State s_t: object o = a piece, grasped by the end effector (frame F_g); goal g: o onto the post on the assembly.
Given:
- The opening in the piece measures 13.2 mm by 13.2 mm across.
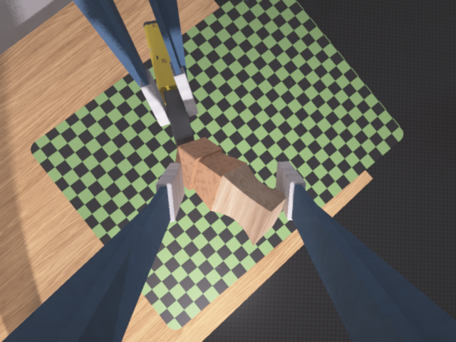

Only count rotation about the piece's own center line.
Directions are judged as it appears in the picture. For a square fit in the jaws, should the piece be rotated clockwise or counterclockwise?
Counterclockwise
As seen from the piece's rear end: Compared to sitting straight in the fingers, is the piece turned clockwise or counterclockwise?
Clockwise
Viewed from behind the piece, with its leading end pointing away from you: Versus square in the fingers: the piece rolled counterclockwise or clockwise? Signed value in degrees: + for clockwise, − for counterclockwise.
23
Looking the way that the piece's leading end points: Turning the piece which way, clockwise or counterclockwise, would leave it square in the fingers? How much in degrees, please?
23° counterclockwise
